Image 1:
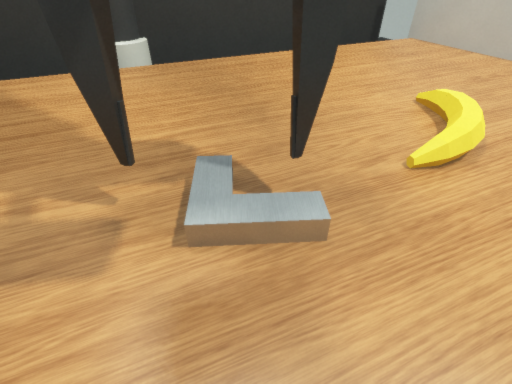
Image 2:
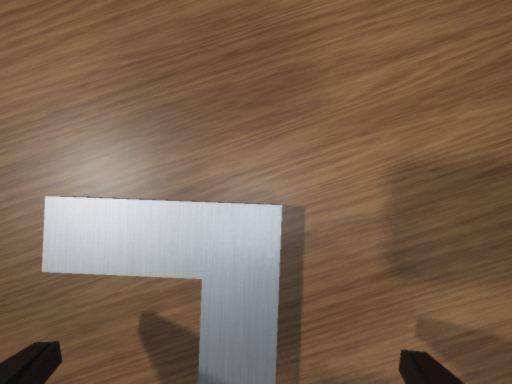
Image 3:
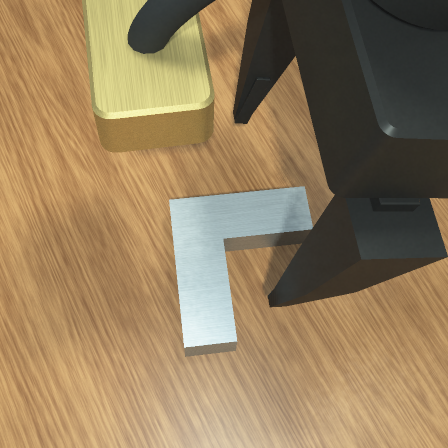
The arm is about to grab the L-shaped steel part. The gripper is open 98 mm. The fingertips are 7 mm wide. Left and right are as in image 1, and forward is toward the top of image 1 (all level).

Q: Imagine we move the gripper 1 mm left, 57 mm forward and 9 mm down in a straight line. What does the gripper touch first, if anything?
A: Nothing
